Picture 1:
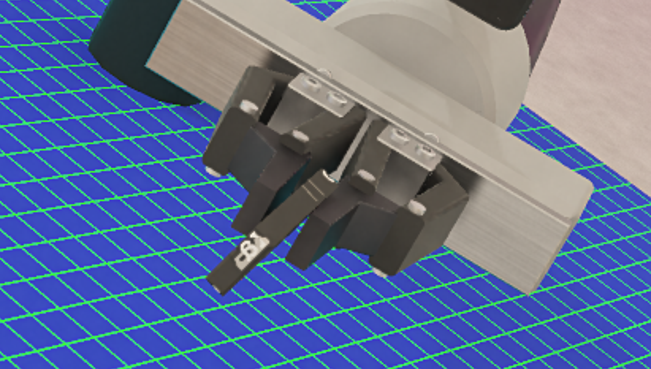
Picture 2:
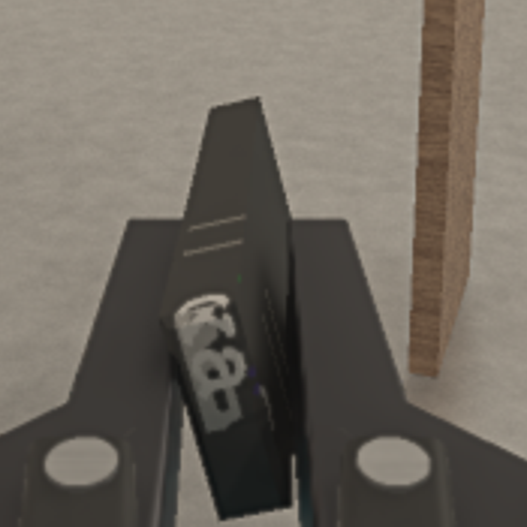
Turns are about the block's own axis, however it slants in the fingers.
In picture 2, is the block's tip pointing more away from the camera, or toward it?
away

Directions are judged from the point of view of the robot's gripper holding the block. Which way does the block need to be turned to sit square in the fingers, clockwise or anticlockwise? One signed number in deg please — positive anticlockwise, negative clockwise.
-15

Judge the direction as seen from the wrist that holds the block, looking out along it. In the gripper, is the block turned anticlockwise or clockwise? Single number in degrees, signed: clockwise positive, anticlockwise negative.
-15

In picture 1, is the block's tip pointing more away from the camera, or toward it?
toward

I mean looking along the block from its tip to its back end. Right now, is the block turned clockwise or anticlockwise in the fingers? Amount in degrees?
clockwise, 15 degrees

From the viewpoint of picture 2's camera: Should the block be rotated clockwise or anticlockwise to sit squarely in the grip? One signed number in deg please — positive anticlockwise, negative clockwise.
-15
